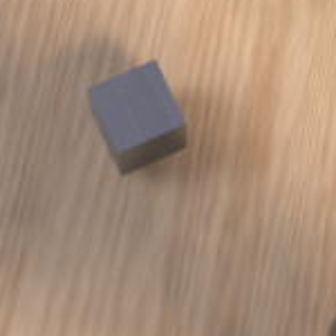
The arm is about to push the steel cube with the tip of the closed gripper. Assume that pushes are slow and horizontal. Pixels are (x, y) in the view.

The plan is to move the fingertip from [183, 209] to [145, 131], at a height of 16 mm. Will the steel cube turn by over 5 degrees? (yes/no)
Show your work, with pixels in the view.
In the view, it goes mostly up.
The center of mass is at [137, 118].
The push's line passes through the center of mass.
Pushing up, through the center of mass, slides it with almost no turn.
Answer: no
